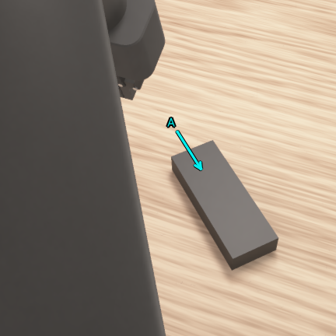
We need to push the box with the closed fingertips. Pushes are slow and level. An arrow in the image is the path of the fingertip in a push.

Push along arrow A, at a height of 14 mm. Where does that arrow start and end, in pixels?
From (177, 131) to (200, 168)

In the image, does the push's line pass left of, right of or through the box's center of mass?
Through it

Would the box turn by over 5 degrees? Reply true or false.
false
